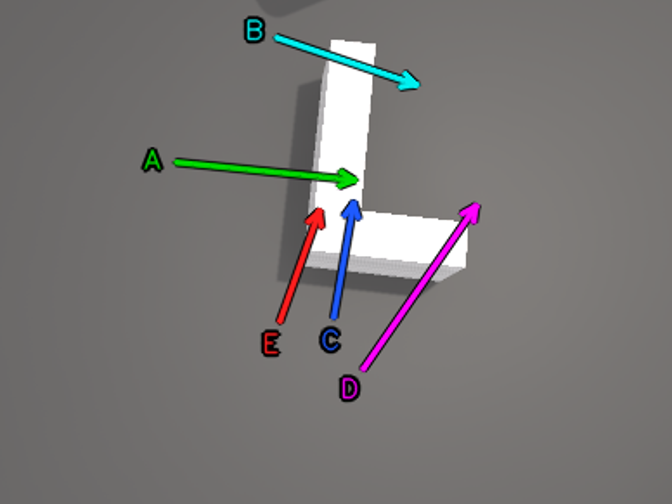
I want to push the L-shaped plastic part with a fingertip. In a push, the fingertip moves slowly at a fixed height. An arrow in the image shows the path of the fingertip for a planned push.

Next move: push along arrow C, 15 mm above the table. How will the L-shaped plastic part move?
It slides along with almost no turn.
